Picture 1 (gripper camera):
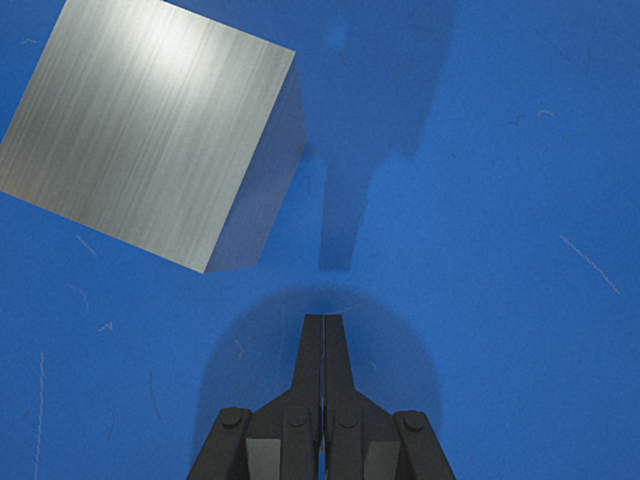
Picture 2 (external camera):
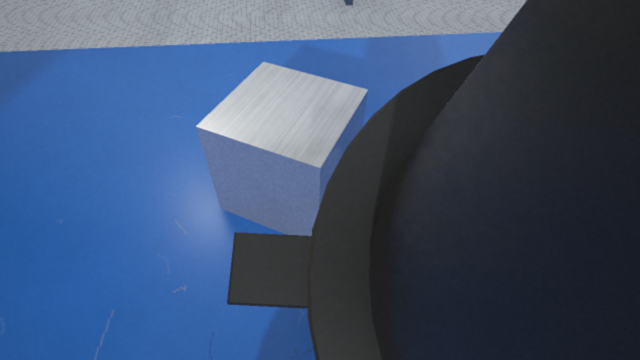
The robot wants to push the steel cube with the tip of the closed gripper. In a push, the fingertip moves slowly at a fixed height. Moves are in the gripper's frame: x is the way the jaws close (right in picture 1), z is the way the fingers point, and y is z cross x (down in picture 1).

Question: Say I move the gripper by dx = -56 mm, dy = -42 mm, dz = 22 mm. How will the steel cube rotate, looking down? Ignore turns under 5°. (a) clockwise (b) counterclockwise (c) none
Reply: a

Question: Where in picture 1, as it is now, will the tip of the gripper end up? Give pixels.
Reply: [175, 203]

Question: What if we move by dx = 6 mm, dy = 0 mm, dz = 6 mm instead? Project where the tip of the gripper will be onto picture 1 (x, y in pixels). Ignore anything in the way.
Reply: [338, 323]
